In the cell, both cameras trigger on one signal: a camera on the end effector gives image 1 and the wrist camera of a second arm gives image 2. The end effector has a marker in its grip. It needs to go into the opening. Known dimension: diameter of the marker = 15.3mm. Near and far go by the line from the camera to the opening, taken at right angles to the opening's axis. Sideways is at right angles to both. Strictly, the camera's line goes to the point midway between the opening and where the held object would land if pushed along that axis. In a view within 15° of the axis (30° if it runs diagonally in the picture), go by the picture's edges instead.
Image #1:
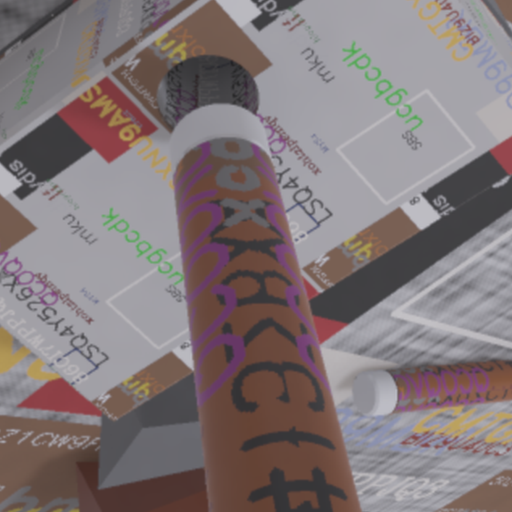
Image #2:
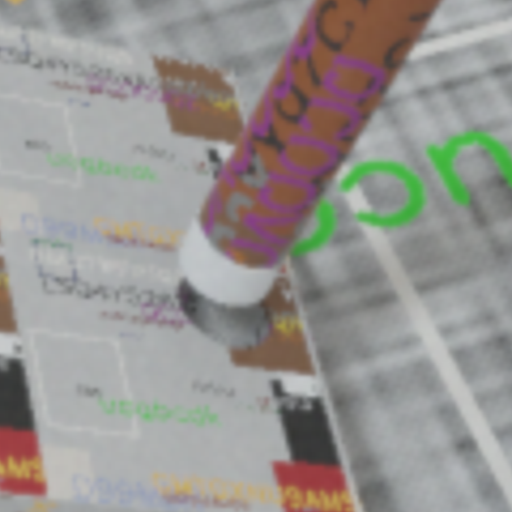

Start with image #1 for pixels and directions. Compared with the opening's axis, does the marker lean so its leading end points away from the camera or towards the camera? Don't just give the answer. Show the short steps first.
Leading end at (217,141)
50 mm back along its center line: (262,387)
If it were straight, that would be at (222,380)
The difference has a component of 9.6 px away from the camera
At about 6.49 px/mm, that's 9.6 / 6.49 = 1.5 mm
Its rear end leans asin(1.5 / 50) = 2° that way, so its leading end points towards the camera
=> towards
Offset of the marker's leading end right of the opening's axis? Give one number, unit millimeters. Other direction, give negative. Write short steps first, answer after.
Leading end at (217,141), opening at (208,100)
Gap along the axis ≈ 7.1 mm
Pushed straight in, it lands at (217,117)
Its miss has a component of 8.8 px right
Scale that way ≈ 6.17 px/mm
Offset = 8.8 / 6.17 = 1.4 mm
=> 1.4
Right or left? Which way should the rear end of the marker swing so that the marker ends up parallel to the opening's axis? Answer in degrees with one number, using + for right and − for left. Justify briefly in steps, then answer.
Leading end at (217,141)
50 mm back along its center line: (262,387)
If it were straight, that would be at (222,380)
The difference has a component of 40.2 px right
At about 8.67 px/mm, that's 40.2 / 8.67 = 4.6 mm
Its rear end leans asin(4.6 / 50) = 5° that way, so its leading end points left
=> -5
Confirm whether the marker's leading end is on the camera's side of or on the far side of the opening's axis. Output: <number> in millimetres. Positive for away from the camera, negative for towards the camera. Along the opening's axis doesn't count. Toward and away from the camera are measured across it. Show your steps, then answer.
Image #1: leading end at (217,141), opening at (208,100)
Image #2: leading end at (222,270), opening at (225,307)
Let g be the gap along the axis, d the offset away from image #1's camera, and s the offset to the right in image #1
s ≈ 1.4 mm
In image #1 it looks 6.5 mm out along the axis: 0.51 g + 0.86 d - 0.01 s = 6.5
In image #2 it looks 4.6 mm out along the axis: 0.77 g + 0.03 d - 0.64 s = 4.6
Solving: g = 7.0 mm, d = 3.4 mm
=> 3.4
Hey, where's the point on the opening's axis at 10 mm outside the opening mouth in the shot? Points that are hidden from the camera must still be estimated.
(208,133)
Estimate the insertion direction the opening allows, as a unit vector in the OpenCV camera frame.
[-0.02, -0.43, 0.90]
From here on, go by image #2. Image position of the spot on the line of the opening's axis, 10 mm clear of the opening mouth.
(252,266)
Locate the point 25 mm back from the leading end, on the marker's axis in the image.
(283,165)
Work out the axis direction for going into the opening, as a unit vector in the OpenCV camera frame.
[-0.43, 0.61, 0.67]
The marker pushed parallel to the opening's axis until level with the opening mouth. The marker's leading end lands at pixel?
(203,299)
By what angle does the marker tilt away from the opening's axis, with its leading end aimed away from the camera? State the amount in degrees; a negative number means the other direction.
5
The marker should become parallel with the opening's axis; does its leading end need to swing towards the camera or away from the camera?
towards
